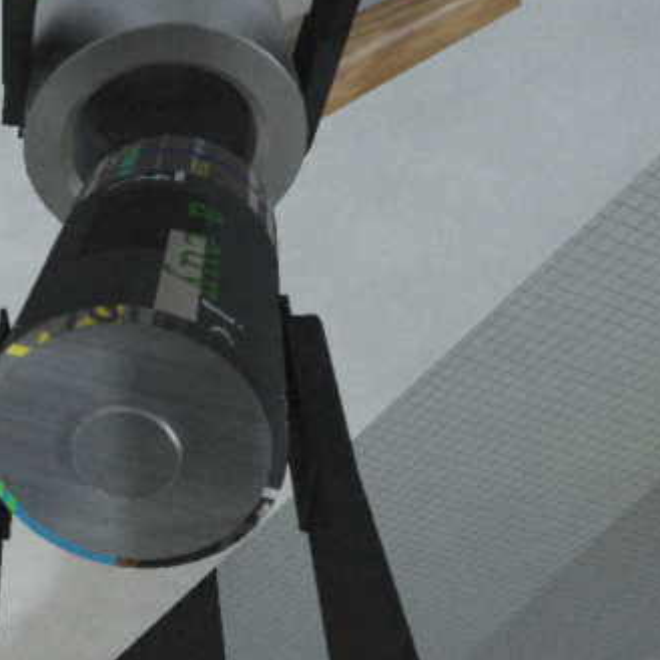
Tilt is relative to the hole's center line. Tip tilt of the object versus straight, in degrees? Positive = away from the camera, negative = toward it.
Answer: +21°

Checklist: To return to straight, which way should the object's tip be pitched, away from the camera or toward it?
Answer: The tip should be pitched 21° toward the camera.

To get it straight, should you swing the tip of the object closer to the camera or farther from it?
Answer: closer

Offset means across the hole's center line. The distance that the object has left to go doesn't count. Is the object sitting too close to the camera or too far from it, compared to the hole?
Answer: Too close

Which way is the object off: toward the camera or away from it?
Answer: Toward the camera, 2.3 mm.

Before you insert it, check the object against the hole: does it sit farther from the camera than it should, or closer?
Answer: Closer

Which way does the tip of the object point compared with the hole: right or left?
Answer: Right

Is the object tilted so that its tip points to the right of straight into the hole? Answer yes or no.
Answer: yes

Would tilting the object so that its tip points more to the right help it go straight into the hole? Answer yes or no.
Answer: no
